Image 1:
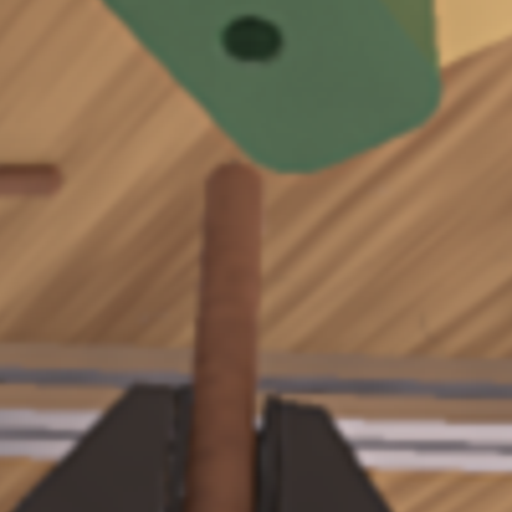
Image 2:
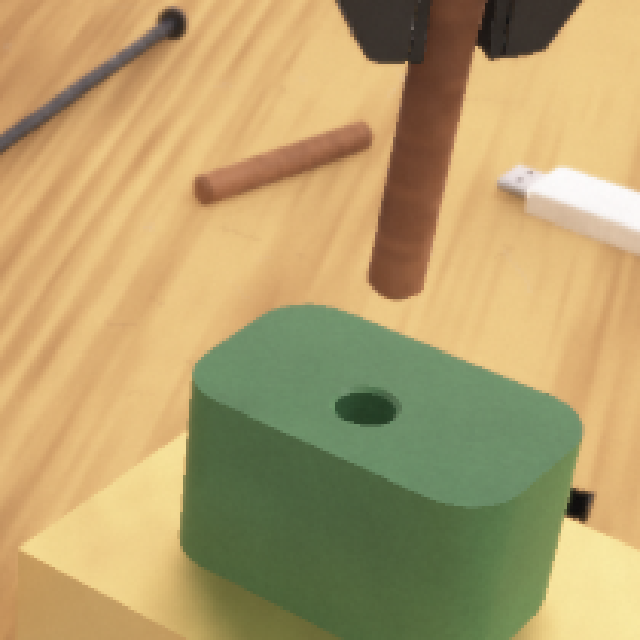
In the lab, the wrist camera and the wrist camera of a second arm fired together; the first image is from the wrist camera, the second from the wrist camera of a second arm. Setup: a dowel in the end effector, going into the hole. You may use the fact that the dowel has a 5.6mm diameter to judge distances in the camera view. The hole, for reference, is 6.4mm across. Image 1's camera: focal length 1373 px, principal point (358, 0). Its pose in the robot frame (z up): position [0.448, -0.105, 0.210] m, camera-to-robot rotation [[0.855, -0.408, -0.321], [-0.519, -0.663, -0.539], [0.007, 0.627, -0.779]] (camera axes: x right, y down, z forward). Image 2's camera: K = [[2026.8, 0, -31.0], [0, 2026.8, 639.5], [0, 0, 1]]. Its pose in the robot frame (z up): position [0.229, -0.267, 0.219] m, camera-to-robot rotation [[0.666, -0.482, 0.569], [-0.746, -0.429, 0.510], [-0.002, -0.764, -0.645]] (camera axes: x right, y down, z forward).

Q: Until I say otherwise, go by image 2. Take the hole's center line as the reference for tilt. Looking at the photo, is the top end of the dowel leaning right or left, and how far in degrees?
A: Right, 3°
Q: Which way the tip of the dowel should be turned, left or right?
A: It should be turned to the right.
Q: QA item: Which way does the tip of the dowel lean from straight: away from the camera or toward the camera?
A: The tip leans 2° away from the camera.
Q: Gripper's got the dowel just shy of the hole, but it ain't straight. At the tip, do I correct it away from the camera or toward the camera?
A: Toward
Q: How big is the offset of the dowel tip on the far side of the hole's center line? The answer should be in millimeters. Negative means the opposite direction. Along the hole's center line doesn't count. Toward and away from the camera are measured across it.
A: -3.2
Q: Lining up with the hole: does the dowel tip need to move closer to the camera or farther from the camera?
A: farther
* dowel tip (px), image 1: (235, 175)
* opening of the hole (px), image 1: (250, 43)
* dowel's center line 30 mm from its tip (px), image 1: (220, 459)
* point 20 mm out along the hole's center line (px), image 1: (238, 182)
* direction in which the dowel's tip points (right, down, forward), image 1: [-0.03, -0.67, 0.74]
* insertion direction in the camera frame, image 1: [-0.01, -0.63, 0.78]
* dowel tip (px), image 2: (393, 289)
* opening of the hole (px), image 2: (365, 405)
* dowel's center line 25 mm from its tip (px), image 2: (442, 53)
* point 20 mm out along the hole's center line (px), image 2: (391, 235)
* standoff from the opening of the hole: 15.9 mm
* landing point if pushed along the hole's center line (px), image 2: (373, 423)
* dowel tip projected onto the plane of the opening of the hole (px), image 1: (244, 66)
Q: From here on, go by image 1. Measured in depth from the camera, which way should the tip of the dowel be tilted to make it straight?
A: Away from the camera
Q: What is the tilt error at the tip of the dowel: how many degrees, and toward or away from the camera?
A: 3° toward the camera
